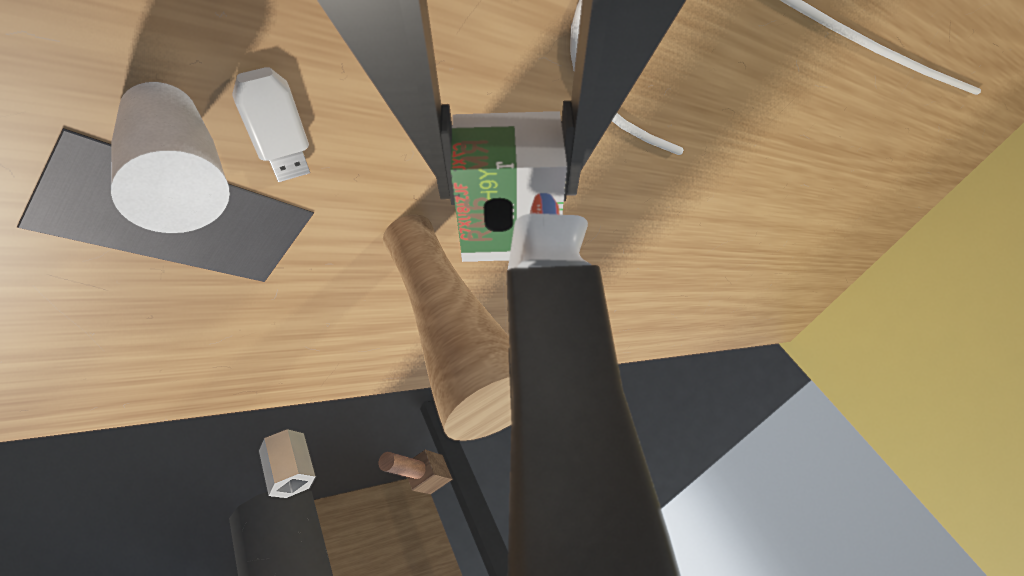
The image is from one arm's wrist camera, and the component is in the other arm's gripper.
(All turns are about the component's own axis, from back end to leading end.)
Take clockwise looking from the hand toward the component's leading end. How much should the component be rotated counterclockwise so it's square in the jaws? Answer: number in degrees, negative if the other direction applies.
+6
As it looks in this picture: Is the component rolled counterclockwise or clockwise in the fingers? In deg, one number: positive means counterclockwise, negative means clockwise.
-6
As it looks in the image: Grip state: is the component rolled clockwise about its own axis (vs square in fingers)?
Yes
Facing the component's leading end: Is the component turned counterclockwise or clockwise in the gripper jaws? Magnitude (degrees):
Counterclockwise, 6°
